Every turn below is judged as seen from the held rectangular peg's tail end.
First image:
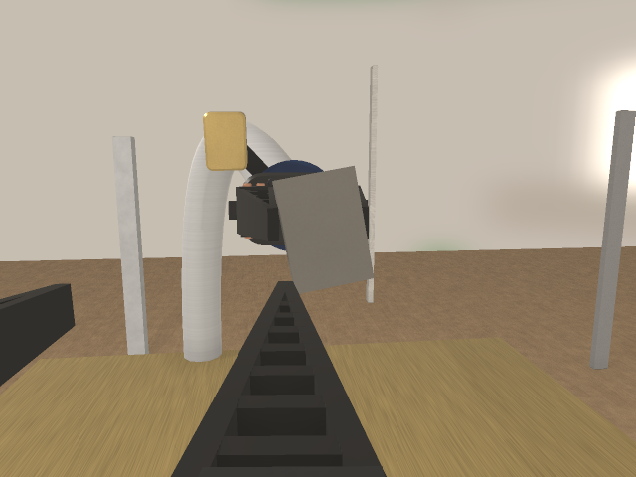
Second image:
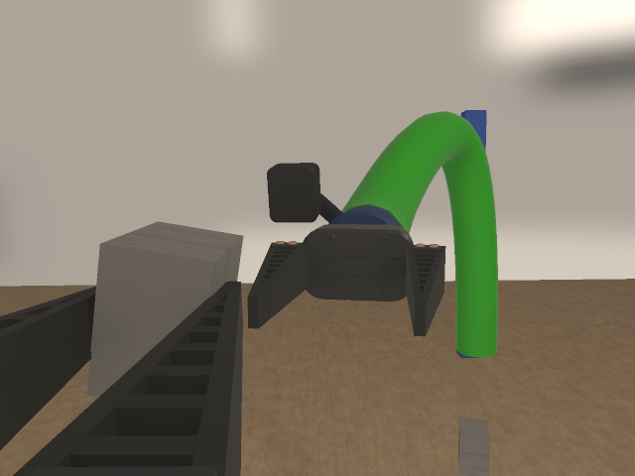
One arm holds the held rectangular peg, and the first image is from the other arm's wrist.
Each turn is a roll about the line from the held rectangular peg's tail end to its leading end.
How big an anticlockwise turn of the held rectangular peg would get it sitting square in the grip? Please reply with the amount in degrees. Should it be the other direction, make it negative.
10
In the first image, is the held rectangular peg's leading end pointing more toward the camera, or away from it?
Toward
